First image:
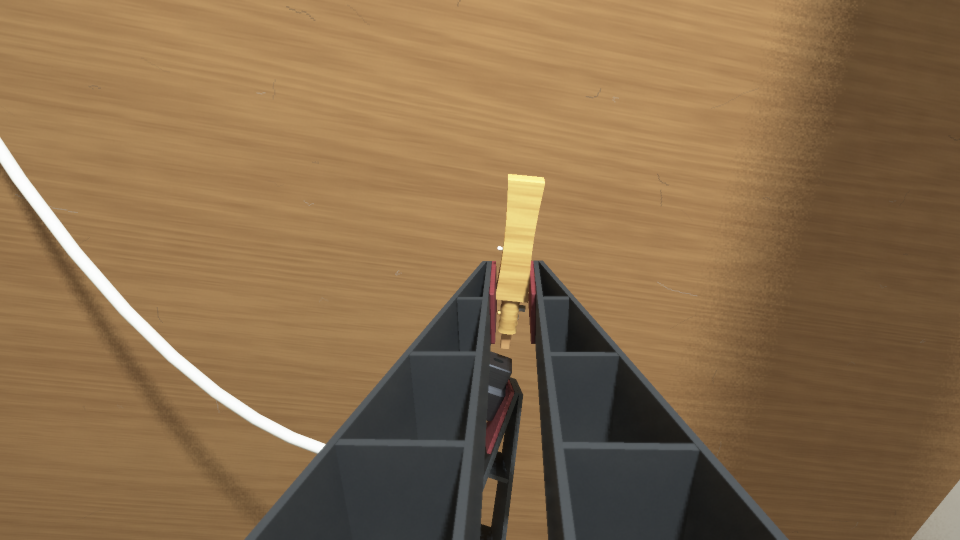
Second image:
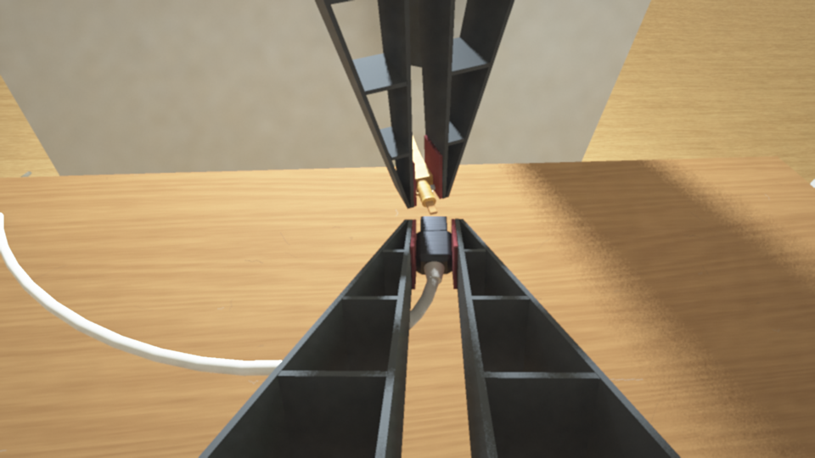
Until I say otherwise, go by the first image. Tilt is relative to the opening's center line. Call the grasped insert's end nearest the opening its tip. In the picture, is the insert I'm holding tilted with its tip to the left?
No
